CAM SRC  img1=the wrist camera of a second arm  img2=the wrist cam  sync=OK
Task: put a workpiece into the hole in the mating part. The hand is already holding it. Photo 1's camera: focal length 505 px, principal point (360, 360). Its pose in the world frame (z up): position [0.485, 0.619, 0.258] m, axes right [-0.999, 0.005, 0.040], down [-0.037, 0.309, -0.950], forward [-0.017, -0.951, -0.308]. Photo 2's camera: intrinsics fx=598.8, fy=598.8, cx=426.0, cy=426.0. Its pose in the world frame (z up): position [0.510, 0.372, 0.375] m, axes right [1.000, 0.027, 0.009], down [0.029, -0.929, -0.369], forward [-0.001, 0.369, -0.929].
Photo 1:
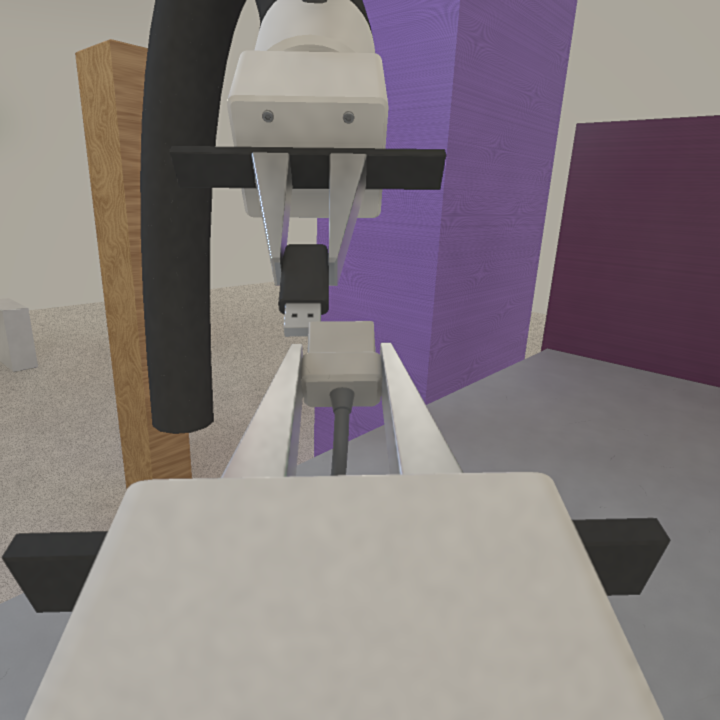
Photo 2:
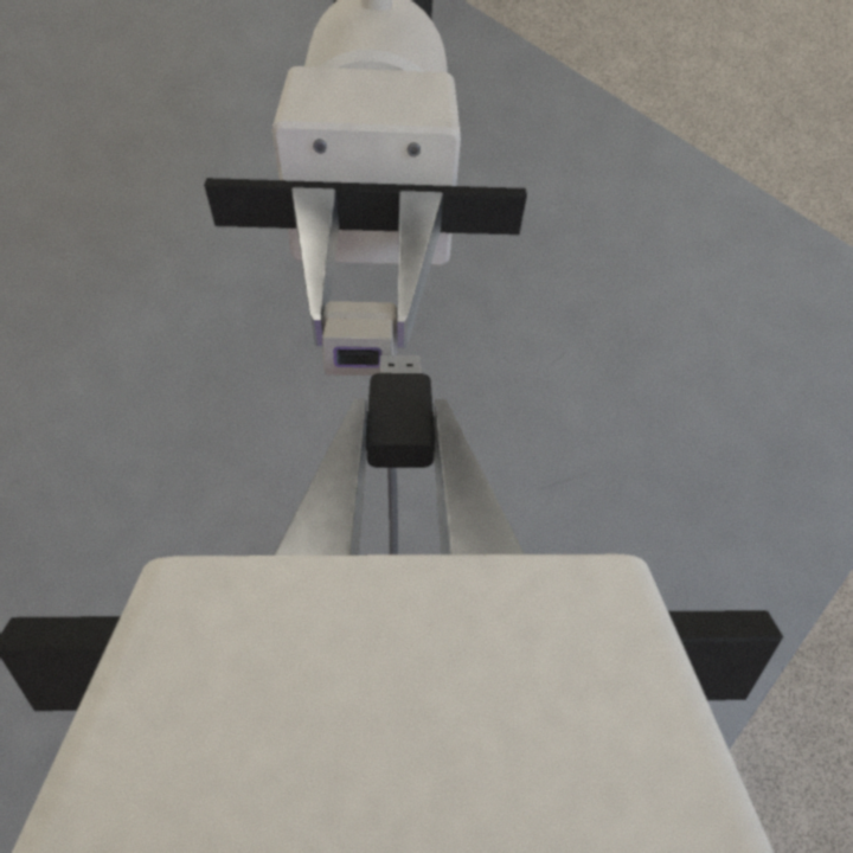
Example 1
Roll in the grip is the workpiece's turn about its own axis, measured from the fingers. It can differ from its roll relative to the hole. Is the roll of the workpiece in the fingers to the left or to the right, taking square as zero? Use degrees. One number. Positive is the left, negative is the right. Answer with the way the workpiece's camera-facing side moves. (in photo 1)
0
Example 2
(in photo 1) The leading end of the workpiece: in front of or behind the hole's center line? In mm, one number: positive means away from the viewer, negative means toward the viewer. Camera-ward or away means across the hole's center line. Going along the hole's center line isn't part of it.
+1
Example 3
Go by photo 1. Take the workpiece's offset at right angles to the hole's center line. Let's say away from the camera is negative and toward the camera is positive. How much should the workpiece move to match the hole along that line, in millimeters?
+1 mm
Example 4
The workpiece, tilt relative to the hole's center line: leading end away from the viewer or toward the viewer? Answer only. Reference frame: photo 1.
toward
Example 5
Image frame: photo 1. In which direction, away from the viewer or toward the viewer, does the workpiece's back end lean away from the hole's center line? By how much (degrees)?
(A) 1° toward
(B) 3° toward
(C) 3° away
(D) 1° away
C
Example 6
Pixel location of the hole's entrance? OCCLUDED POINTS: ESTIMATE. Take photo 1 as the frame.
(341, 334)
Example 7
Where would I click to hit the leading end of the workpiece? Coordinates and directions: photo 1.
(302, 332)
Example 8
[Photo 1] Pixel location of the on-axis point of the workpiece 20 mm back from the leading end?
(304, 292)
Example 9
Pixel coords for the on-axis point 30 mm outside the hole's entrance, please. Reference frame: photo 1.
(340, 272)
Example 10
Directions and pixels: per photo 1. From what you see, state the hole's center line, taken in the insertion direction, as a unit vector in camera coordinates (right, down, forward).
[0.03, 0.78, -0.62]
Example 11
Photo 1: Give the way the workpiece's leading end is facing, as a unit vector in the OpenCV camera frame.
[0.04, 0.75, -0.66]
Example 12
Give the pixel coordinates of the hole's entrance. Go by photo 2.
(357, 357)
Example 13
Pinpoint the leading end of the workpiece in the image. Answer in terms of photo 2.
(400, 361)
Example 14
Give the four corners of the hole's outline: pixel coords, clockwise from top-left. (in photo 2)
(336, 349), (378, 349), (379, 365), (336, 364)
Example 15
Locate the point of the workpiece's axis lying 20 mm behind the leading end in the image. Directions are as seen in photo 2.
(400, 399)
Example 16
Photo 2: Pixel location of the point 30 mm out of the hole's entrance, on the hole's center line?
(350, 412)
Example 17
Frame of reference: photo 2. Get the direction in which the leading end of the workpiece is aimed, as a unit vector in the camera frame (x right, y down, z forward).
[-0.03, -0.62, 0.79]
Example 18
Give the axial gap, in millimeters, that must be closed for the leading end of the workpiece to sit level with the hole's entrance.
1 mm
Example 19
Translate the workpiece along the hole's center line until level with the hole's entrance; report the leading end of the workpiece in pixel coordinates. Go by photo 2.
(400, 359)
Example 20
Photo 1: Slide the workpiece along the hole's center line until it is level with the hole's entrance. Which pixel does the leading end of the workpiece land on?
(302, 335)
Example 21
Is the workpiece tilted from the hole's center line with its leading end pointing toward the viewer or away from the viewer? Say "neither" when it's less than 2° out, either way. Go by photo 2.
toward
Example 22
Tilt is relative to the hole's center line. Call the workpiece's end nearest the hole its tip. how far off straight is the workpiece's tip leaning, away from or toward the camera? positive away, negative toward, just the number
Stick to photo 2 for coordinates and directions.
-3°
